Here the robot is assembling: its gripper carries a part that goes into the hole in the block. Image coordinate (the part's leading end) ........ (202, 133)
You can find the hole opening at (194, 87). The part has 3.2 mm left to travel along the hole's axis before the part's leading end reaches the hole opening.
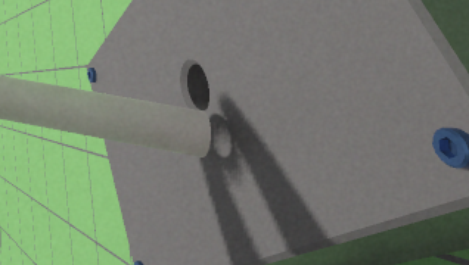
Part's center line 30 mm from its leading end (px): (44, 105)
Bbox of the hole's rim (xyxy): [182, 64, 206, 110]
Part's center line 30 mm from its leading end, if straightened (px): (48, 134)
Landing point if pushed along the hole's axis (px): (218, 133)
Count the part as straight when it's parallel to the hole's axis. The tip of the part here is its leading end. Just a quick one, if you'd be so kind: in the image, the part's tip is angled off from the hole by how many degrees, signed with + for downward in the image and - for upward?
+11°
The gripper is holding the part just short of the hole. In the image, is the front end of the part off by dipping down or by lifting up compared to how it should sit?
down
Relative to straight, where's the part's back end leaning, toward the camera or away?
It's leaning away from the camera.
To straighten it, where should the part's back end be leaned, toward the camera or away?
It should be leaned toward the camera.
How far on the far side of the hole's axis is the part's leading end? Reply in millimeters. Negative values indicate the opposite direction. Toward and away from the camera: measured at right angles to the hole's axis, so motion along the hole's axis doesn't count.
-6.2
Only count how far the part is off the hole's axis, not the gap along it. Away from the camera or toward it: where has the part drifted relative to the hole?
Toward it
